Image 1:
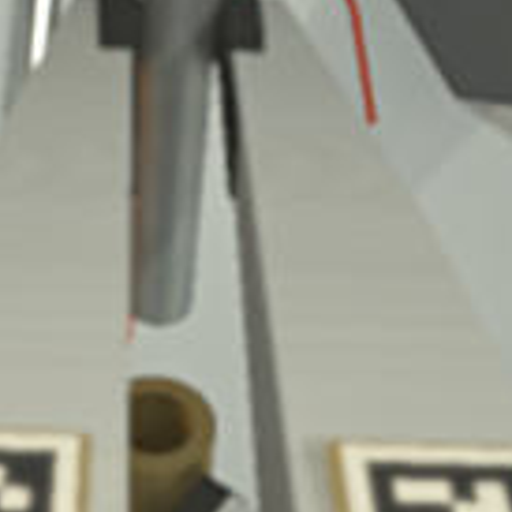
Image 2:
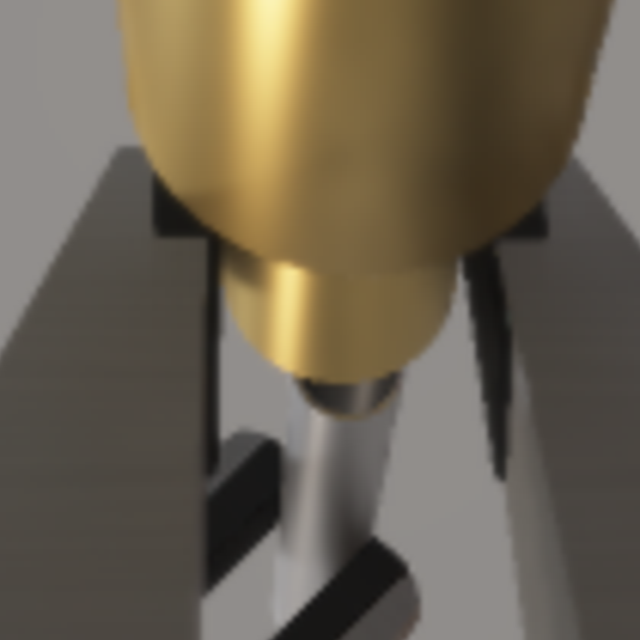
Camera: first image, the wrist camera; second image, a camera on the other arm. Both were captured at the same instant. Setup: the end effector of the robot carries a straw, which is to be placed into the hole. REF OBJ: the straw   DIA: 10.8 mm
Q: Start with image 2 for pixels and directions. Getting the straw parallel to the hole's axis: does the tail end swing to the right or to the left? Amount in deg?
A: 1 deg right
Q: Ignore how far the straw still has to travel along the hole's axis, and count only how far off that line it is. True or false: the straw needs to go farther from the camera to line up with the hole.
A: False
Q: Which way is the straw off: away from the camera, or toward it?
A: away
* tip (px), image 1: (157, 300)
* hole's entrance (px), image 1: (154, 422)
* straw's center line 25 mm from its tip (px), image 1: (166, 174)
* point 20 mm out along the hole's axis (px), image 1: (158, 333)
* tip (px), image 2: (348, 366)
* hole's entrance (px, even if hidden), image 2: (339, 274)
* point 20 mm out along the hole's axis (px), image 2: (332, 361)
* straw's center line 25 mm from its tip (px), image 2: (336, 453)
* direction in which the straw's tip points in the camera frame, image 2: [0.00, -0.47, -0.88]
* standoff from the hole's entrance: 24.6 mm
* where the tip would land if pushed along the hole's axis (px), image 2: (358, 260)
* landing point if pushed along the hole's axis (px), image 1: (153, 412)
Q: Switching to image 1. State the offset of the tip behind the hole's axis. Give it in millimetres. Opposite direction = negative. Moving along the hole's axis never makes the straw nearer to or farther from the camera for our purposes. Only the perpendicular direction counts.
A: 2.1
